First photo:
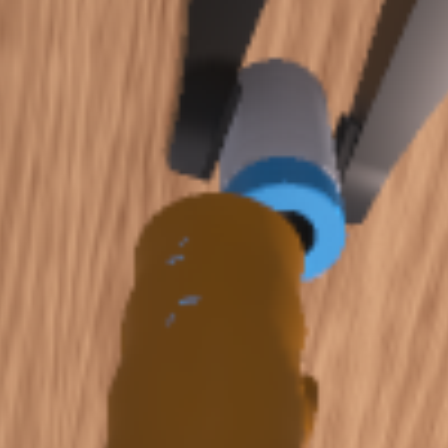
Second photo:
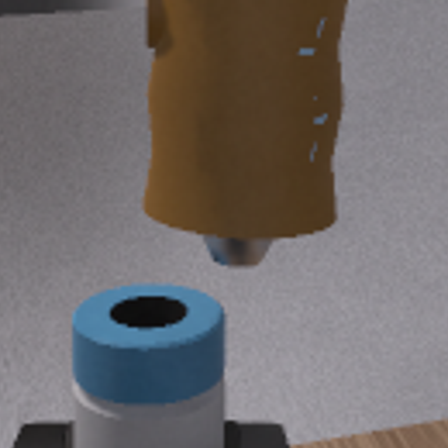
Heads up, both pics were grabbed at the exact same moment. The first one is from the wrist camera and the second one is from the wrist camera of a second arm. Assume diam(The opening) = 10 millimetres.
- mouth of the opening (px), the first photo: [283, 236]
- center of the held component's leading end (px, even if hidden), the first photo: [221, 234]
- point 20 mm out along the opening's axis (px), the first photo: [289, 328]
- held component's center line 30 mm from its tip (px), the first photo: [209, 390]
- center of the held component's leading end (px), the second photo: [236, 258]
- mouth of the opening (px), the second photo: [148, 311]
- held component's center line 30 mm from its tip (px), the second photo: [249, 12]
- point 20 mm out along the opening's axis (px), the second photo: [147, 155]
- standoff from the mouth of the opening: 8 mm
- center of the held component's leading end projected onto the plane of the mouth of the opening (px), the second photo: [236, 321]
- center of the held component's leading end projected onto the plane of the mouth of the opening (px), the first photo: [221, 201]

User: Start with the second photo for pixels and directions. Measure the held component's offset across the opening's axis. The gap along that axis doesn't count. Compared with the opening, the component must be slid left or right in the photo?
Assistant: Left

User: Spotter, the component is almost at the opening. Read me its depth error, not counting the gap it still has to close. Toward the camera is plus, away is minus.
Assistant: +3 mm

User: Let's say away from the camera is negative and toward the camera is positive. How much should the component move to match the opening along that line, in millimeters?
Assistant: -3 mm

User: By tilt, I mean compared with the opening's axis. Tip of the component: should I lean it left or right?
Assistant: Right.
